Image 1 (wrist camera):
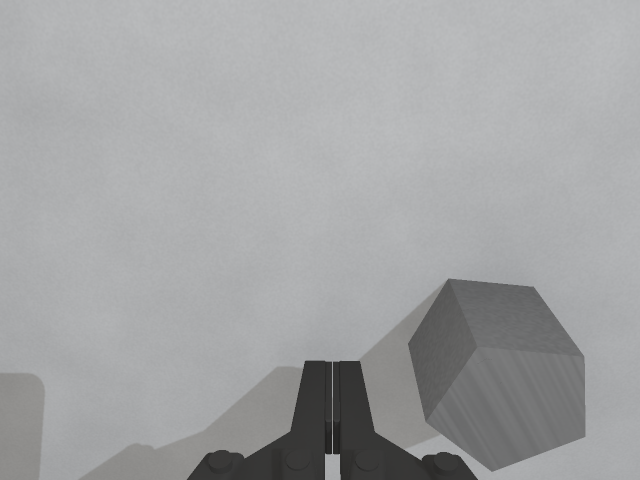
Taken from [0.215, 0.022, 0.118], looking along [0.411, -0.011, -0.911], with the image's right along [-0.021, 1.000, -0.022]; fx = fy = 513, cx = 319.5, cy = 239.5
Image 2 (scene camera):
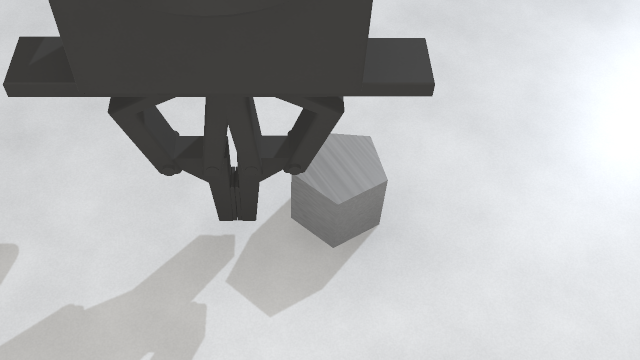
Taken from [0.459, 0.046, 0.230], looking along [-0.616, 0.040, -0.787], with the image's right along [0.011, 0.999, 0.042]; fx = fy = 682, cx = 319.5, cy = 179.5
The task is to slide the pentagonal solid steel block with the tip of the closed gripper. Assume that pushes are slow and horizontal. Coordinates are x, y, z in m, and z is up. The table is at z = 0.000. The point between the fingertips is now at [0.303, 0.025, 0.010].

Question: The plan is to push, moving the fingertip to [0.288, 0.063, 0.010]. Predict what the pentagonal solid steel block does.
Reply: It slides, and turns clockwise by about 20° (seen from above).

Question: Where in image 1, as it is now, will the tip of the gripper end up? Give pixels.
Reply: [488, 334]

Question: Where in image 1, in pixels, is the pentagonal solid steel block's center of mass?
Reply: [493, 366]

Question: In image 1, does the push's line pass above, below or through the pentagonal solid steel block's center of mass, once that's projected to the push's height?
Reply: Above it
